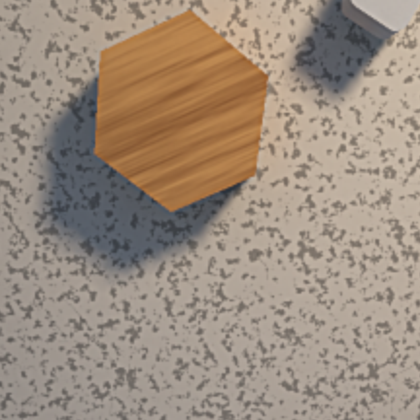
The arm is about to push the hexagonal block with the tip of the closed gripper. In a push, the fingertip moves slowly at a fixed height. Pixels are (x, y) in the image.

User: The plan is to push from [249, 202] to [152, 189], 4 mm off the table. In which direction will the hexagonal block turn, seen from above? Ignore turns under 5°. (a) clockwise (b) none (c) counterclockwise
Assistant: a

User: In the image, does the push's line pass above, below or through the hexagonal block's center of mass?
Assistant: Below it

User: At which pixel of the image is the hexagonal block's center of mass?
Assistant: [182, 116]

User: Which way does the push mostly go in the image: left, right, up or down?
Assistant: left
